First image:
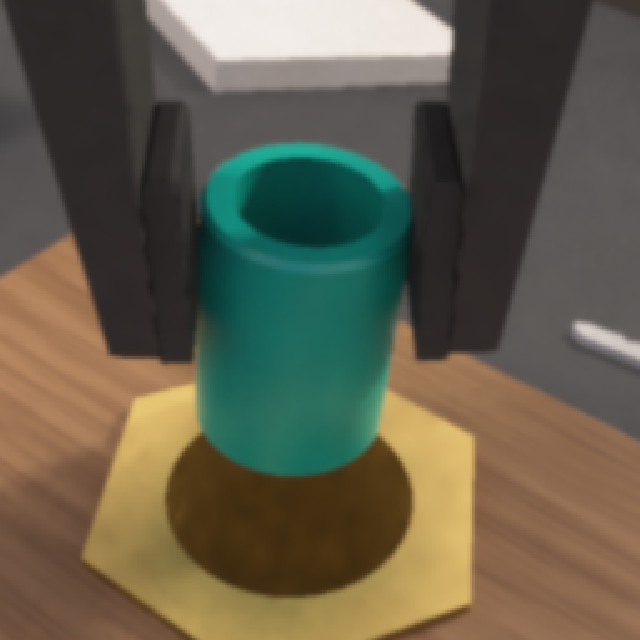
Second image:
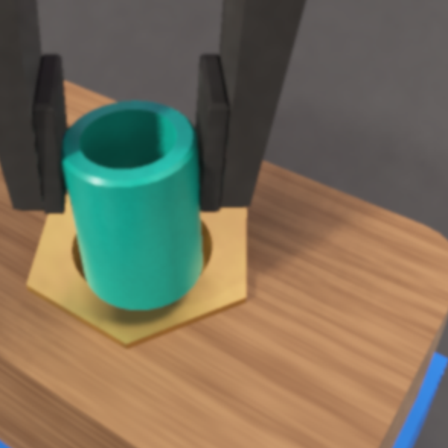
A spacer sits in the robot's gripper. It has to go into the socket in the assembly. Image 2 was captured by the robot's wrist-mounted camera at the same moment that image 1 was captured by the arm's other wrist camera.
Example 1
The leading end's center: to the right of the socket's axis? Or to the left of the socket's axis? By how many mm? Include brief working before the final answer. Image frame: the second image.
Leading end at (143, 262), socket at (142, 244)
Gap along the axis ≈ 3.5 mm
Pushed straight in, it lands at (144, 280)
Its miss has a component of 0.3 px to the right
Scale that way ≈ 7.18 px/mm
Offset = 0.3 / 7.18 = 0.0 mm
So: 0.0 mm
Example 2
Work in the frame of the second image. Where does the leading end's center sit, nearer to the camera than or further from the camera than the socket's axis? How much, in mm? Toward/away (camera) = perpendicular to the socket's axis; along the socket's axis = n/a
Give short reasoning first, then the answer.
The second image: leading end at (143, 262), socket at (142, 244)
The first image: leading end at (289, 404), socket at (290, 493)
Let g be the gap along the axis, d the offset away from the second image's camera, and s the offset to the right in the second image
s ≈ 0.0 mm
In the second image it looks -2.4 mm out along the axis: 0.69 g + 0.72 d = -2.4
In the first image it looks 7.4 mm out along the axis: 0.64 g - 0.77 d - 0.04 s = 7.4
Solving: g = 3.5 mm, d = -6.7 mm
So: Nearer, 6.7 mm
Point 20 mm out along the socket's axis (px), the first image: (298, 308)
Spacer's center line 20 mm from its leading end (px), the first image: (308, 212)
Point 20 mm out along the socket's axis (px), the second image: (135, 133)
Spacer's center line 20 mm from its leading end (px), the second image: (128, 145)
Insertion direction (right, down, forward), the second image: [0.02, 0.76, 0.65]
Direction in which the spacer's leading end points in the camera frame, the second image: [0.06, 0.76, 0.65]
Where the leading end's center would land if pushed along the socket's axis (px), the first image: (288, 432)
